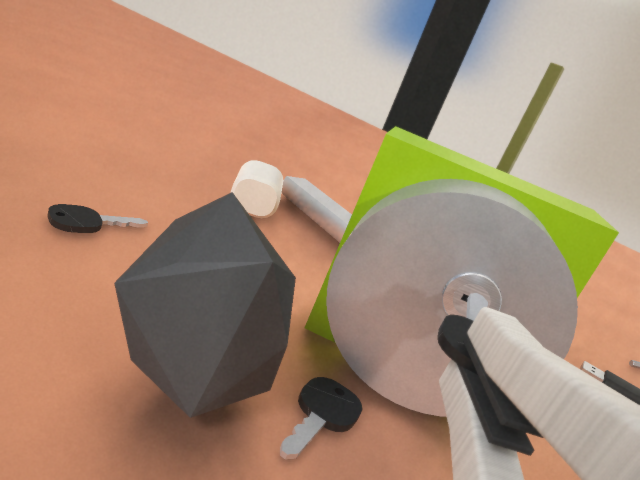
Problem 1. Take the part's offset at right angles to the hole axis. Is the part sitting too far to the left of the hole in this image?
No

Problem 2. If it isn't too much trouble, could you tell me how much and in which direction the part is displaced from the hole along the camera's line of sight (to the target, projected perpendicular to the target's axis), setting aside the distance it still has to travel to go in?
3.9 mm toward the camera

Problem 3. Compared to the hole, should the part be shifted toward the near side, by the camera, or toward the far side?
Toward the far side, 3.9 mm.

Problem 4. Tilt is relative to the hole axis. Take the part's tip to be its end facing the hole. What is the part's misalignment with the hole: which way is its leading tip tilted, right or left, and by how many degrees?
Right, 3 degrees
